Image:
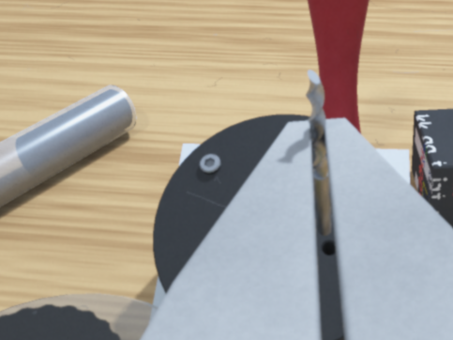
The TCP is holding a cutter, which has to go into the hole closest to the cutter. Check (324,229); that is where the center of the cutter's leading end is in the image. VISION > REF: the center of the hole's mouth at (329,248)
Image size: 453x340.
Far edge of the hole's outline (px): (328,241)
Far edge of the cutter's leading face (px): (324,222)
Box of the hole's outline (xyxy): [322, 241, 336, 254]
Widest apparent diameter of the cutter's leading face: 15 px
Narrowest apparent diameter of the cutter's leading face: 14 px
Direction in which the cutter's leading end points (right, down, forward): [0.05, 0.65, 0.76]
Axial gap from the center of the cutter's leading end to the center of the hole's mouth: 20.9 mm
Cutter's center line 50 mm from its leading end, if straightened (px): (316,114)
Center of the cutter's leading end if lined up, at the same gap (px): (326,212)
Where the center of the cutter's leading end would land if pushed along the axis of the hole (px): (327,264)

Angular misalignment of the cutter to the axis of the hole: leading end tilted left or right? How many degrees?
0 degrees

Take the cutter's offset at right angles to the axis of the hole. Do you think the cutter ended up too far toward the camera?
Yes

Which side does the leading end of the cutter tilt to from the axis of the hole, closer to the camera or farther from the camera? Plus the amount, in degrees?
0 degrees
